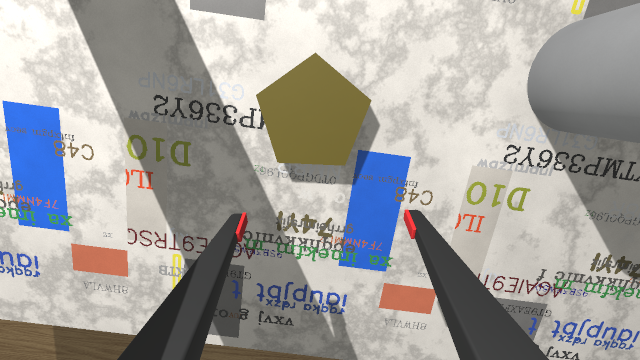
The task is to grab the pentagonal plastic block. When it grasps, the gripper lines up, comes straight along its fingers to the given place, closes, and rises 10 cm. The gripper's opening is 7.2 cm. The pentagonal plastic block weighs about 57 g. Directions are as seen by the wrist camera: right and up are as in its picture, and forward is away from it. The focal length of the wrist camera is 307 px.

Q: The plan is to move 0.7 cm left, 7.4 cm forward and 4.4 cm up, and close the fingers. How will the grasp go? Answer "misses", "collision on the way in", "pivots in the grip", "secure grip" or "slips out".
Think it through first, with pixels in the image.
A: Open fingertips: [262, 141] and [365, 138]
Their height above the table: 0.7 cm
Way in: clear.
The fingers overlap it by 1.1 cm from their tips.
Width at the pads: 5.7 cm
Once gripped, the pads press on it about 20° from head-on.
Weight: about 57 g
Center of mass: [313, 116]
The pads can hold that.
Answer: secure grip

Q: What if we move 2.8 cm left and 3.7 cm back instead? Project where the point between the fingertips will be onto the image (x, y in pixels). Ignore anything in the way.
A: [245, 227]

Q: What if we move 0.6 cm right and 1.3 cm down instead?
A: [338, 243]
